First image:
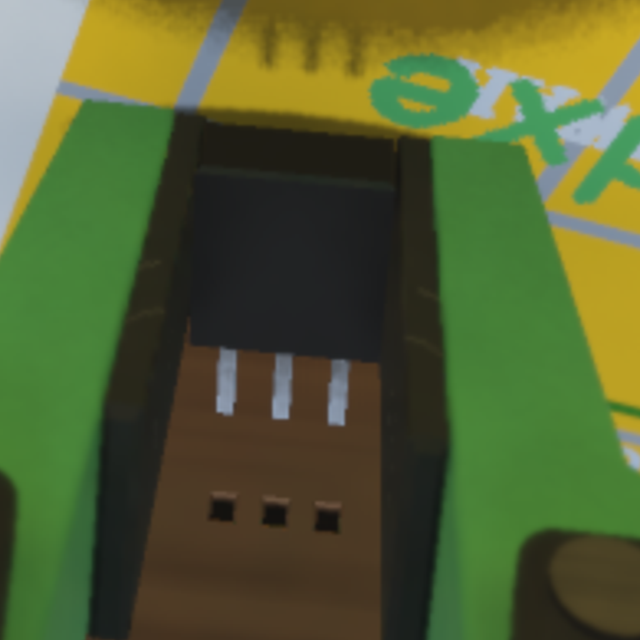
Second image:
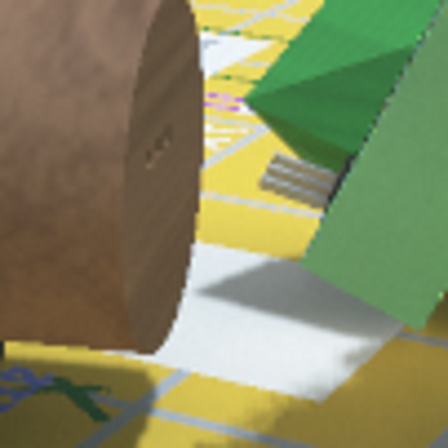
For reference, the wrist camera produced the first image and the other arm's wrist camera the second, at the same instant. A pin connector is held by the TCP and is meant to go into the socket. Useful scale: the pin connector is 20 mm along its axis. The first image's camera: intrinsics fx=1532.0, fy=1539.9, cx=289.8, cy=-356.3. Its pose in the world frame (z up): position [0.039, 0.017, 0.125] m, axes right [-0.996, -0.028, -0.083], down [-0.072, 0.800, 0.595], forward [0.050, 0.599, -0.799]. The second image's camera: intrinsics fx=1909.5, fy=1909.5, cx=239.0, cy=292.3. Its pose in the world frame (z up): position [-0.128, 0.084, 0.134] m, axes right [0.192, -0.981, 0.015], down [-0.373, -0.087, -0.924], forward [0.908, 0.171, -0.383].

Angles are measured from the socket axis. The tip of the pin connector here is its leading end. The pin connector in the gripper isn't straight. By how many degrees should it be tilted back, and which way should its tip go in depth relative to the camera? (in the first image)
16°, tip away from the camera
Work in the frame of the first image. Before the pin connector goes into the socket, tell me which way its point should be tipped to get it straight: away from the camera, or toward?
Away
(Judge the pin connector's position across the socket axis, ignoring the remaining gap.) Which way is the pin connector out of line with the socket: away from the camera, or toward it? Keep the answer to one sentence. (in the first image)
It is out of line away from the camera.
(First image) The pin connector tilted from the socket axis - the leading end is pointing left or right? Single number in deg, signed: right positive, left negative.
-1
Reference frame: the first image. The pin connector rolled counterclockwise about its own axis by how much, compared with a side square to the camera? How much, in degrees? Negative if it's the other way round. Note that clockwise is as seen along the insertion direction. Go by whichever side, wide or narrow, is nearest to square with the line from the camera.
-1
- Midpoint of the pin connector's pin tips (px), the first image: (280, 412)
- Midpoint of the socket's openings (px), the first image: (275, 512)
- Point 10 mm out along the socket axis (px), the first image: (278, 438)
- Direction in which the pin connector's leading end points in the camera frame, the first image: [-0.05, 0.94, 0.35]
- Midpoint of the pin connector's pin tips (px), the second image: (266, 168)
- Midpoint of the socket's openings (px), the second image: (159, 146)
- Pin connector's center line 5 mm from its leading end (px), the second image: (316, 186)
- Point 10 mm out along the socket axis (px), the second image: (262, 153)
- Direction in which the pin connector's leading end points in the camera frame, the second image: [-0.94, -0.34, 0.06]
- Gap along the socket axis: 10 mm
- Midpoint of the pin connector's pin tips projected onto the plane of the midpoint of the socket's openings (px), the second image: (159, 160)
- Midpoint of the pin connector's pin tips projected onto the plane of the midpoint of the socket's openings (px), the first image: (277, 489)
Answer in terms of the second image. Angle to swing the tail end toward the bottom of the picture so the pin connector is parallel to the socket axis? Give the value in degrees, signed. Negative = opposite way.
-15
